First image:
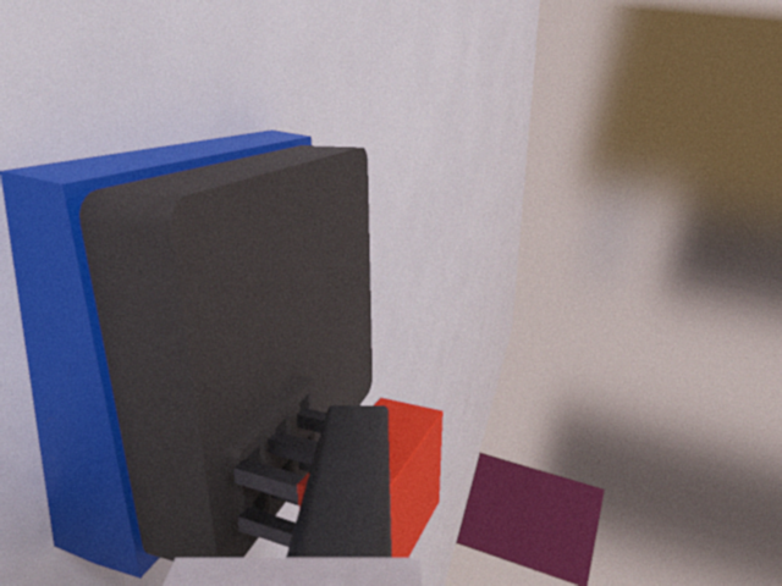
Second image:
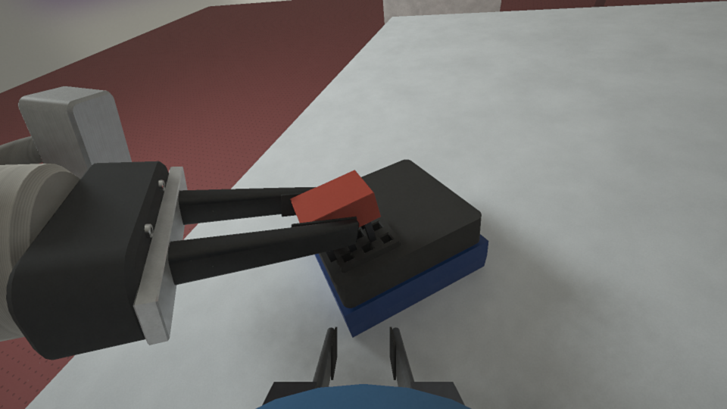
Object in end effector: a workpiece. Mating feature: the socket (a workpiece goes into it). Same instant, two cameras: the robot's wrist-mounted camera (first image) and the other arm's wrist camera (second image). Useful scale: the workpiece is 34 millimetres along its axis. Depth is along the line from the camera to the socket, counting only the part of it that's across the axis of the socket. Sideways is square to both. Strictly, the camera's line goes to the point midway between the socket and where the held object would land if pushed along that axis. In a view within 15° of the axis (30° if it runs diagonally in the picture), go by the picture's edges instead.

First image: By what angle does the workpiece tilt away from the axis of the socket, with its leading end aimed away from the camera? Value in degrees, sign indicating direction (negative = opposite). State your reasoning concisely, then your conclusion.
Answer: Leading end at [274, 464]
30 mm back along its center line: [393, 498]
If it were straight, that would be at [397, 492]
The difference has a component of 2.0 px toward the camera
At about 1.2 px/mm, that's 2.0 / 1.2 = 1.7 mm
Its tail end leans asin(1.7 / 30) = 3° that way, so its leading end points away from the camera
=> +3

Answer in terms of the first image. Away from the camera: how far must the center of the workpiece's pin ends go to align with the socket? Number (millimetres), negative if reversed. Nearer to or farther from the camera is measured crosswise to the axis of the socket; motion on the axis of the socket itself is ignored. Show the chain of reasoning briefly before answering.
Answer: The first image: leading end at [274, 464], socket at [285, 453]
The second image: leading end at [349, 242], socket at [362, 240]
Let g be the gap along the axis, d the offset away from the first image's camera, and s the offset downward in the first image
s ≈ 2.9 mm
In the first image it looks -1.9 mm out along the axis: 0.9 g + 0.43 d = -1.9
In the second image it looks -7.4 mm across the axis (right is positive): 0.9 d - 0.43 s = -7.4
Solving: g = 1.2 mm, d = -6.8 mm
=> +6.8
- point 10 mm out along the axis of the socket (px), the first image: [322, 461]
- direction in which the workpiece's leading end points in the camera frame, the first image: [-0.92, -0.13, 0.38]
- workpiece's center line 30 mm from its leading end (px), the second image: [332, 202]
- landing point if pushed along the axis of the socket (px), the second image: [349, 243]
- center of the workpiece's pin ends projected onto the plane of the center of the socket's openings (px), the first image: [269, 463]
